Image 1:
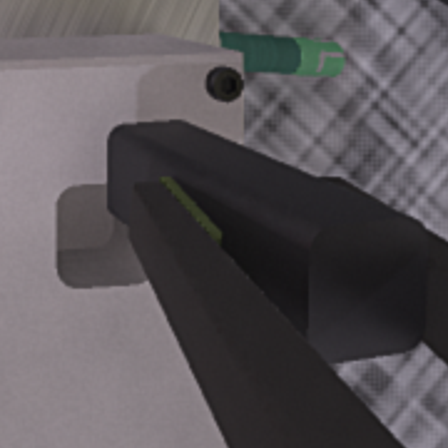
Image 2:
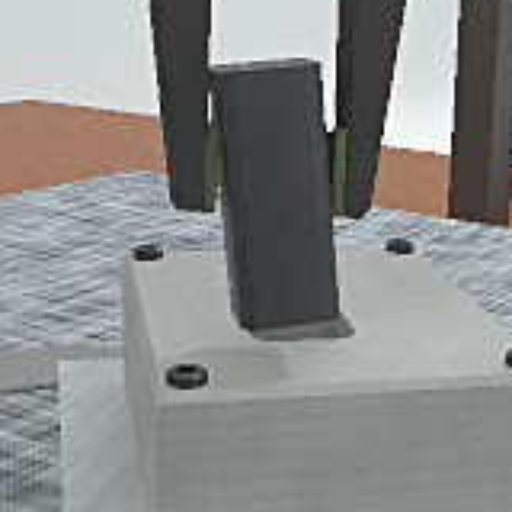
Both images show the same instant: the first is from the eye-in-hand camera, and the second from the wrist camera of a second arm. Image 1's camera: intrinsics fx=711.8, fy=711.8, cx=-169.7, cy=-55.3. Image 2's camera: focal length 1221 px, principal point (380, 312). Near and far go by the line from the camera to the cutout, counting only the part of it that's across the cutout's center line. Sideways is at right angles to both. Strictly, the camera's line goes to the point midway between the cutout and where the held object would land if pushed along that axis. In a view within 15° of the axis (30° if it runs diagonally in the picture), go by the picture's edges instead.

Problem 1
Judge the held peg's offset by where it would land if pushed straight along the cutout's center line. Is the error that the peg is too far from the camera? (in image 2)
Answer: No

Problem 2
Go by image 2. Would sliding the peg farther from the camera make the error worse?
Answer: No

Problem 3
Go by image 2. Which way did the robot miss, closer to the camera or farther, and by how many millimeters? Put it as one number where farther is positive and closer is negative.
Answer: -15.3 mm

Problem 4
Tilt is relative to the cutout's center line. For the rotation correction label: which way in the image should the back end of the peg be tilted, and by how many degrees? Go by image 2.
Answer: Right, 6°

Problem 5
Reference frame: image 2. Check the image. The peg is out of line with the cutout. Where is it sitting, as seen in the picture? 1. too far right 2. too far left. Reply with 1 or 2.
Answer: 2

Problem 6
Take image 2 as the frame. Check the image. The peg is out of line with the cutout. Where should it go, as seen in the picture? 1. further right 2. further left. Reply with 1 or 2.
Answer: 1

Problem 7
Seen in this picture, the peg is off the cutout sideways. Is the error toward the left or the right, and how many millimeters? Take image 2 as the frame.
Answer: Toward the left, 2.3 mm
